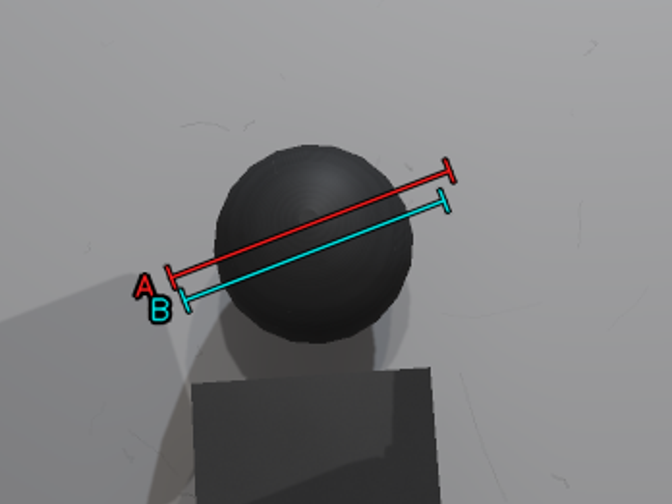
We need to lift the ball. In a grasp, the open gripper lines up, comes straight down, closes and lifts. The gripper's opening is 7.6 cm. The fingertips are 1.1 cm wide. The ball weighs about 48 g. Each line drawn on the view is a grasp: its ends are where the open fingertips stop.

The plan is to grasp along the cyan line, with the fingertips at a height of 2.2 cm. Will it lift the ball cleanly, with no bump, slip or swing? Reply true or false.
true
